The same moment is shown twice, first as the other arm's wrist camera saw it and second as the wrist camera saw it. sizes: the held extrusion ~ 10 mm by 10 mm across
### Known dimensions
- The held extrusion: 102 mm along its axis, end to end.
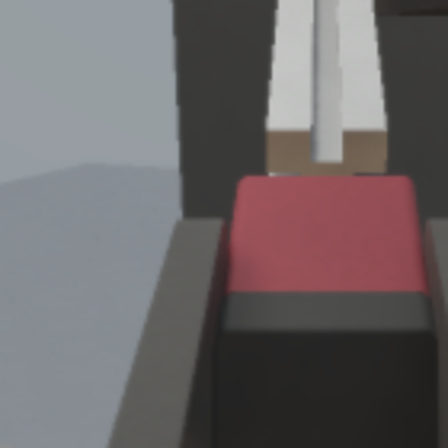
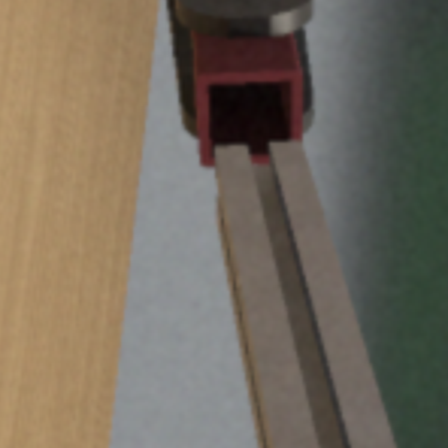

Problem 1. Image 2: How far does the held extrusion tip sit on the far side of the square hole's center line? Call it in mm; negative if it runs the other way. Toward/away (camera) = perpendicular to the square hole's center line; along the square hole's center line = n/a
0.0
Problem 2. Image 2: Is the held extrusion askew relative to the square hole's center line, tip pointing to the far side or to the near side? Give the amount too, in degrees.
0.5° to the near side
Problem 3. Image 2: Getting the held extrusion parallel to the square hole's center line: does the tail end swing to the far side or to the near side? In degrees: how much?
0.5° to the near side
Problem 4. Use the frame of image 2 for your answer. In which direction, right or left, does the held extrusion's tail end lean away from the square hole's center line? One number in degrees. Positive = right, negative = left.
+3.0
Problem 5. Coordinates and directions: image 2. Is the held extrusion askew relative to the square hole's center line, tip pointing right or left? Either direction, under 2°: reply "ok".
Left
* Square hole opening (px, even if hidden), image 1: (326, 264)
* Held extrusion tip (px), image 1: (326, 188)
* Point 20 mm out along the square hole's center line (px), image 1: (326, 173)
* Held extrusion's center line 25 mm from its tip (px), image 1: (325, 87)
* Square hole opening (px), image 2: (250, 119)
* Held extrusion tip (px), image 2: (258, 182)
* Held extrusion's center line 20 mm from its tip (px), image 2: (281, 274)
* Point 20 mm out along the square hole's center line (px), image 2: (261, 198)
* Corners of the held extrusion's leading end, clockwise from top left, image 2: (214, 147), (301, 140), (302, 216), (216, 223)
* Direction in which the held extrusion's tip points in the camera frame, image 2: [-0.19, -0.41, 0.89]
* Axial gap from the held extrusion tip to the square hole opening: 16.3 mm
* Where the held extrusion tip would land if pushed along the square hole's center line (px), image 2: (250, 119)
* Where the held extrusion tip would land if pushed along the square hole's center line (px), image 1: (326, 264)
